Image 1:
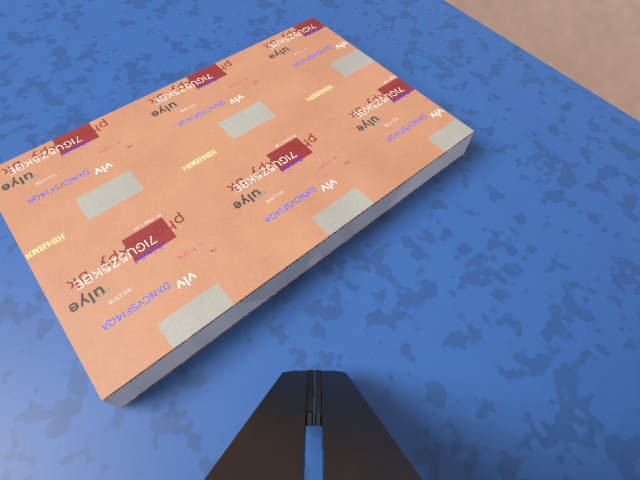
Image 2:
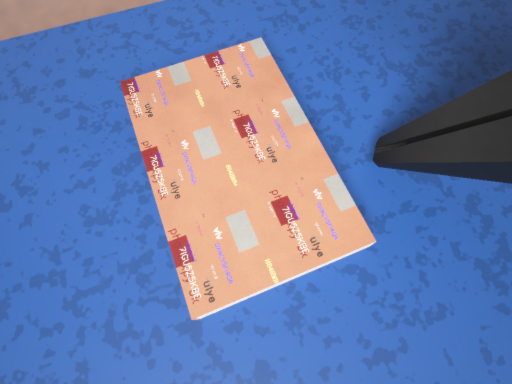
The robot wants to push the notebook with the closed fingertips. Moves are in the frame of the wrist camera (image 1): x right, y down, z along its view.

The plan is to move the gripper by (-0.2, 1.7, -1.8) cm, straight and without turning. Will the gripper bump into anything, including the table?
No
